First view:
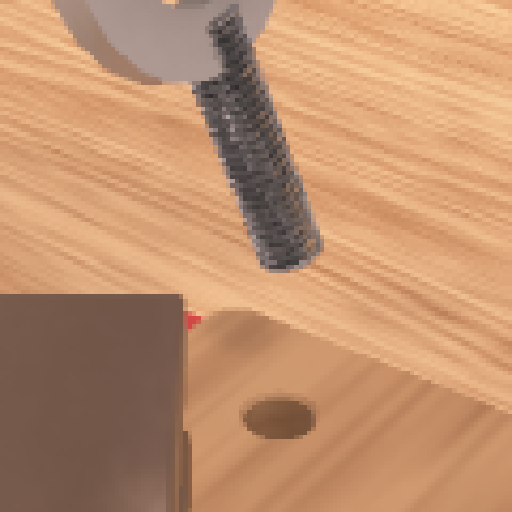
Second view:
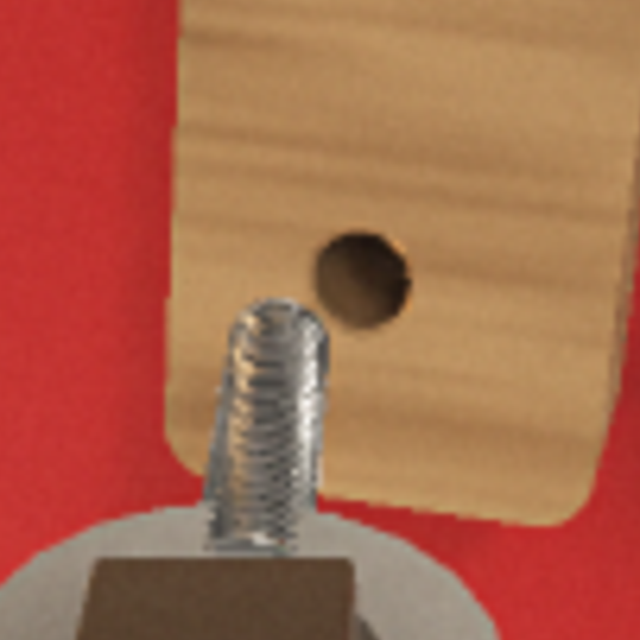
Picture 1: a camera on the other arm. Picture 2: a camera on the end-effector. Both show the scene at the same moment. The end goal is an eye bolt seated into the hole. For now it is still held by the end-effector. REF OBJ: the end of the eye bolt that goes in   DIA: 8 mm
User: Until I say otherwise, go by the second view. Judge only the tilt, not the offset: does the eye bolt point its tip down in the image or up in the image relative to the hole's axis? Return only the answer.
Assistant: up
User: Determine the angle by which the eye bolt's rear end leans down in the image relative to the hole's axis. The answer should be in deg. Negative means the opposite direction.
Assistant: +18
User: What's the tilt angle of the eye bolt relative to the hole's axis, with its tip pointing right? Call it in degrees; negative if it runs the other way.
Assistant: -9
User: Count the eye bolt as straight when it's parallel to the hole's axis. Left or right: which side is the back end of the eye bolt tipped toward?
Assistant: Right
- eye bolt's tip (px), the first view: (292, 255)
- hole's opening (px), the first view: (279, 415)
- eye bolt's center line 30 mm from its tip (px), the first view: (203, 18)
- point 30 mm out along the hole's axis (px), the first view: (286, 196)
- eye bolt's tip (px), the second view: (279, 340)
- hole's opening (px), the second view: (360, 282)
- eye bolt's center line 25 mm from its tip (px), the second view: (255, 534)
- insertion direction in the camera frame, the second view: [0.16, -0.37, 0.91]
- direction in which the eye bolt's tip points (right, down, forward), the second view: [0.00, -0.64, 0.77]
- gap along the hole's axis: 21.5 mm
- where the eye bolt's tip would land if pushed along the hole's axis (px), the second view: (337, 282)
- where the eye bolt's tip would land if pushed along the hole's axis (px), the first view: (287, 406)
